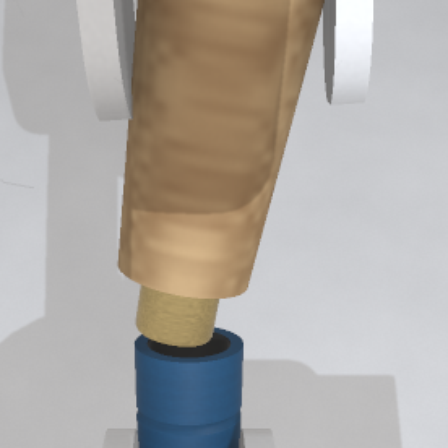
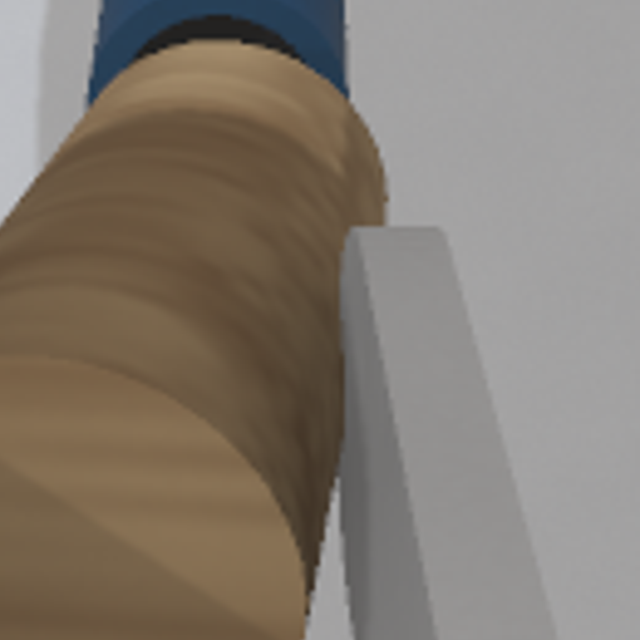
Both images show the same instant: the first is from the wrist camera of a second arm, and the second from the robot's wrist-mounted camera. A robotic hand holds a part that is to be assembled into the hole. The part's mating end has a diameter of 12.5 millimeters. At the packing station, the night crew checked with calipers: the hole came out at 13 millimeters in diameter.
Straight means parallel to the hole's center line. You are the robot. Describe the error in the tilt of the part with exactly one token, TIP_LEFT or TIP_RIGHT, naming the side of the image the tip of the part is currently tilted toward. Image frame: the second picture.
TIP_RIGHT
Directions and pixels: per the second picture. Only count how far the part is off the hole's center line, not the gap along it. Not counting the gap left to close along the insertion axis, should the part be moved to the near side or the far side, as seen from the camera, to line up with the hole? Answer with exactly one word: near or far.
near
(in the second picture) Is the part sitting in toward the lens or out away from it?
out
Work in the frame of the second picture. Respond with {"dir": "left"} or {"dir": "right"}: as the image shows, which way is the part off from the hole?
{"dir": "right"}
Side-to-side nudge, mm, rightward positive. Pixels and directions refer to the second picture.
-2.5 mm
